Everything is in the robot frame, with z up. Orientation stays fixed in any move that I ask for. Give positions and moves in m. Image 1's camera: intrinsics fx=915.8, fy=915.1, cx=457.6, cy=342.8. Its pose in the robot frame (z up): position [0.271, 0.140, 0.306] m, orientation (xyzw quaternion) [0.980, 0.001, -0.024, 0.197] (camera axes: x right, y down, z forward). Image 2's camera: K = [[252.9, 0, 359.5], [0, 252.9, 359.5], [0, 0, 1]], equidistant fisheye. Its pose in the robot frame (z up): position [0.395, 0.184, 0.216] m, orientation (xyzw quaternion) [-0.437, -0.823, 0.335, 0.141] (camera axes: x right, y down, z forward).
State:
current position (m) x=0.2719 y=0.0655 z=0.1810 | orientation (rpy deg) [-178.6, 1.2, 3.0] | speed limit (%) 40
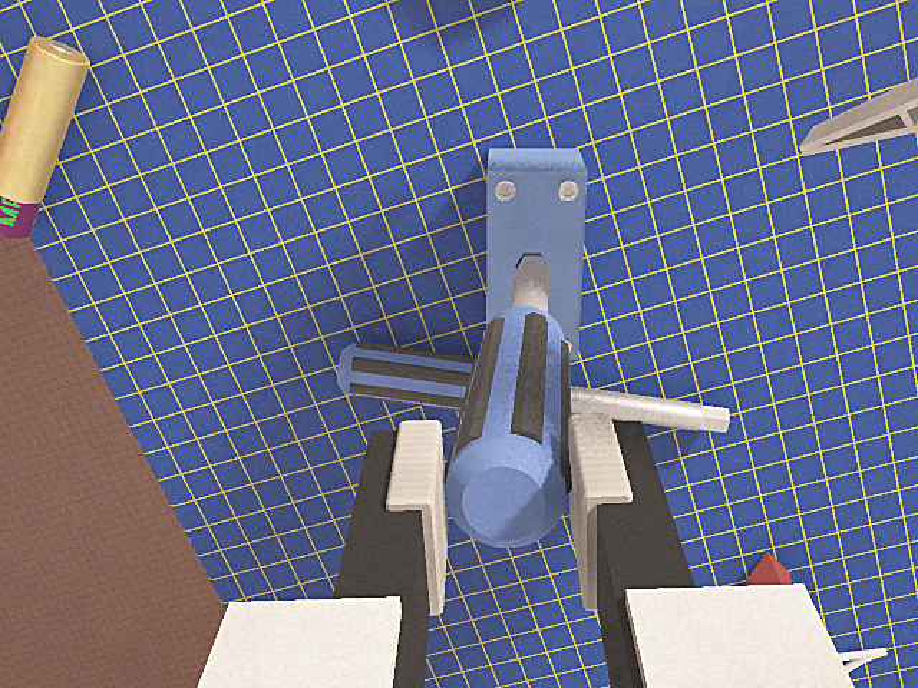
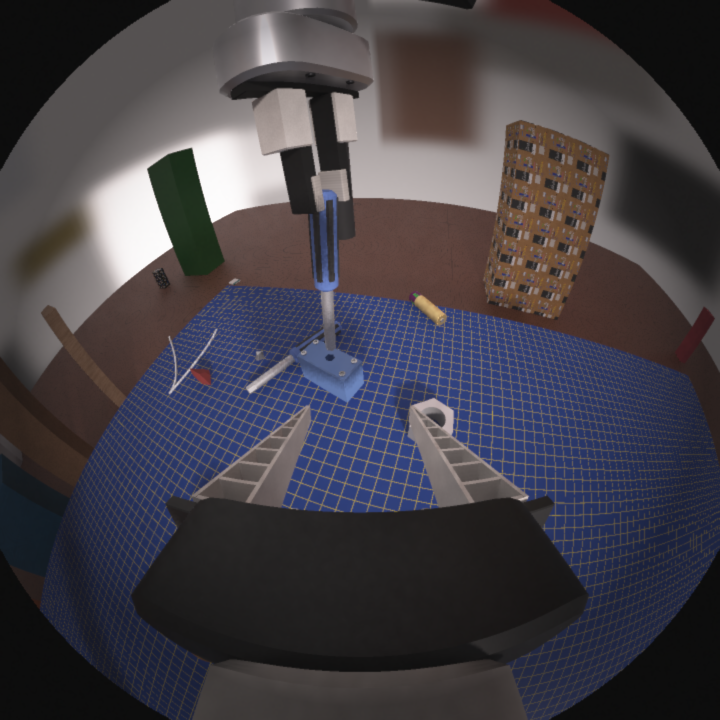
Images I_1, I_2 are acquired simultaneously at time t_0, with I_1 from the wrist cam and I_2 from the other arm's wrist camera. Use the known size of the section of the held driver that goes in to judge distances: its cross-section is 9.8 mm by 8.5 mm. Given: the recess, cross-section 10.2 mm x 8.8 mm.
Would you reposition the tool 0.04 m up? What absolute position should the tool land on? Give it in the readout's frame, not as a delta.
x=0.2719 y=0.0655 z=0.2210
